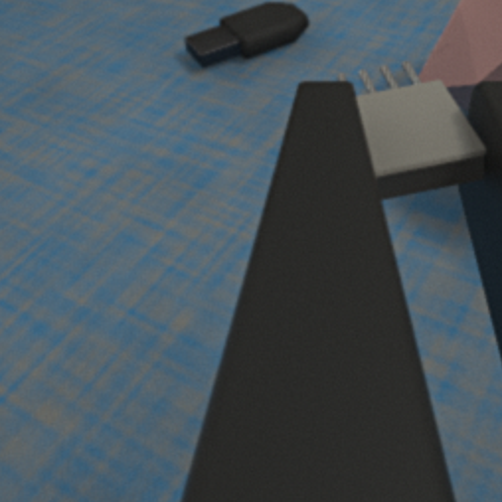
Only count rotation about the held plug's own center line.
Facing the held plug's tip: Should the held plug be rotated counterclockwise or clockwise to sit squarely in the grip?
counterclockwise
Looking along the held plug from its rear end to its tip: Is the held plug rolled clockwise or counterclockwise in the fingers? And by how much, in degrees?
7° counterclockwise
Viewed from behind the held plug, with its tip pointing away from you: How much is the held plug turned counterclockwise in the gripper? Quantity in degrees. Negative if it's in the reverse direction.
+7
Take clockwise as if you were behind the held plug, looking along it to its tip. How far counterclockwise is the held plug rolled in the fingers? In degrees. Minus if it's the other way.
+7
